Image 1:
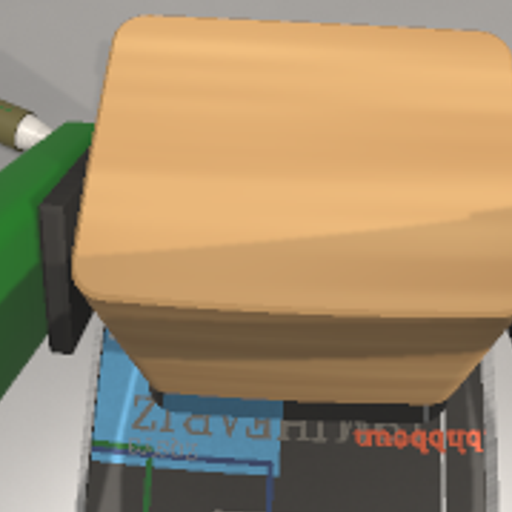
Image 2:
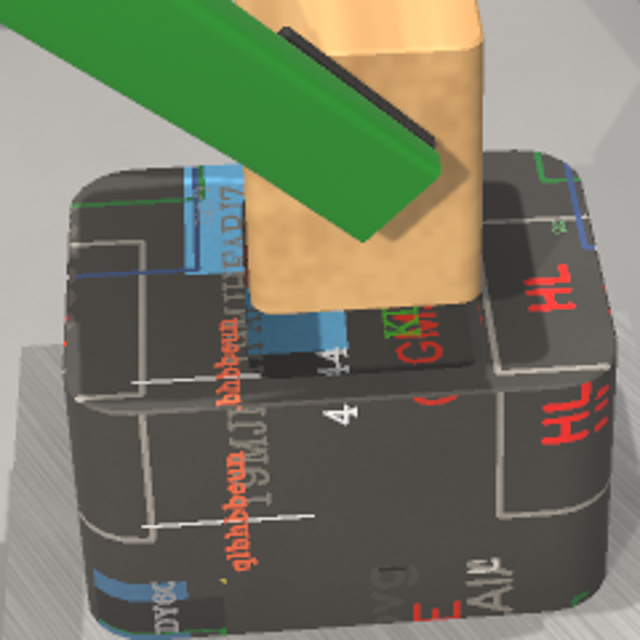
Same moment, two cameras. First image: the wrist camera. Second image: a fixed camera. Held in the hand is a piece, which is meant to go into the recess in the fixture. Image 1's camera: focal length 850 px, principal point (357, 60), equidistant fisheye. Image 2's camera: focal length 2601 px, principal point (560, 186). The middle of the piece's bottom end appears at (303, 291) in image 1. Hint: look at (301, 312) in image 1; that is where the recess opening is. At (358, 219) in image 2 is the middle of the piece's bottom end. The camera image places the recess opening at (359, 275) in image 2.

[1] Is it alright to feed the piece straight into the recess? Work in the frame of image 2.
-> Yes. It's lined up and straight, so push it straight in.
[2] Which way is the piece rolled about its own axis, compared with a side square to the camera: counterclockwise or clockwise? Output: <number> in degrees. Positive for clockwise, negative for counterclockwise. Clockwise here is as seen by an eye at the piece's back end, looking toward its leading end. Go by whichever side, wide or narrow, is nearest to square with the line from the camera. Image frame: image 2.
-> -3
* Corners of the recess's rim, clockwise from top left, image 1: (168, 204), (443, 217), (449, 423), (145, 410)
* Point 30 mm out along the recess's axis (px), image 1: (304, 236)
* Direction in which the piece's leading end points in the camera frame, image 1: [-0.07, 0.56, 0.83]
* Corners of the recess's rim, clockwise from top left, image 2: (239, 192), (459, 180), (489, 365), (248, 380)
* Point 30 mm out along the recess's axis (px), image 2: (355, 98)
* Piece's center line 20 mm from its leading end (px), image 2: (355, 99)
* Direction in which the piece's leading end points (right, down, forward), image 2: [-0.03, 0.81, 0.58]
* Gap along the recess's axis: 9.9 mm
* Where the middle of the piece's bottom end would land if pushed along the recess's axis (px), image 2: (359, 276)
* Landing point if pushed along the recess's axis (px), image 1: (302, 312)
